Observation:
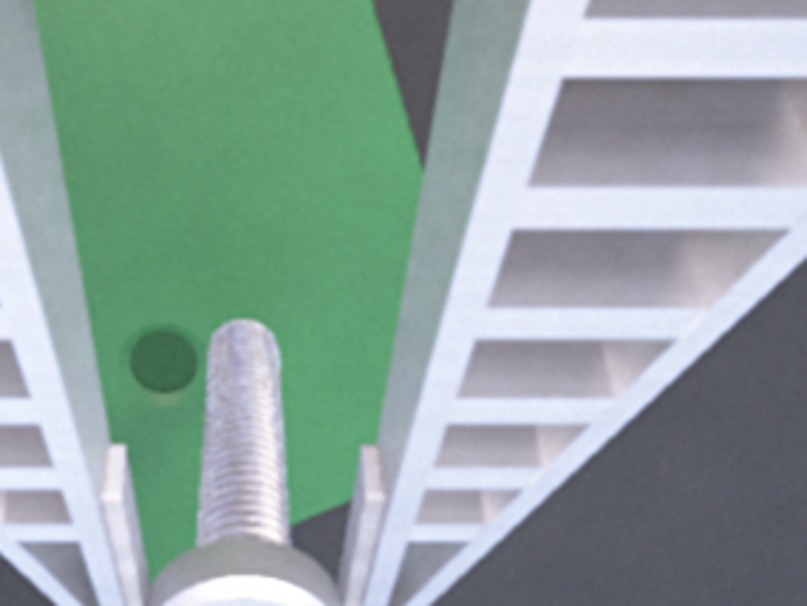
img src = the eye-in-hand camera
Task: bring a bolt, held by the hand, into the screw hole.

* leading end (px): (243, 351)
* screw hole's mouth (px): (164, 366)
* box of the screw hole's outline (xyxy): [129, 333, 198, 396]
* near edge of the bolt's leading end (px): (241, 318)
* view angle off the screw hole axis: 28 degrees
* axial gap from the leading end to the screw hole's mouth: 12.3 mm
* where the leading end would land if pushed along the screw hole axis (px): (237, 317)
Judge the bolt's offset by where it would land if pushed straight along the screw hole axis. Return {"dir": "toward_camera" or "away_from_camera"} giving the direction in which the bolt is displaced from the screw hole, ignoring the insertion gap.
{"dir": "toward_camera"}
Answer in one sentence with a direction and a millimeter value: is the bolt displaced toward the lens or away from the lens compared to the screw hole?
It is displaced 7.8 mm toward the lens.
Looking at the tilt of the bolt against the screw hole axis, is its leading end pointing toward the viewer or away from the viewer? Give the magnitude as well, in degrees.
away, 1 degree
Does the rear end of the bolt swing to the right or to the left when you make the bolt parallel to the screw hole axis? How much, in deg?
right, 5 degrees
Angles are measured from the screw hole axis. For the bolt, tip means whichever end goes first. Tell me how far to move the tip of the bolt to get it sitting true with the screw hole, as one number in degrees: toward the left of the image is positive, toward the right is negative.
5°
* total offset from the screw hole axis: 16.2 mm
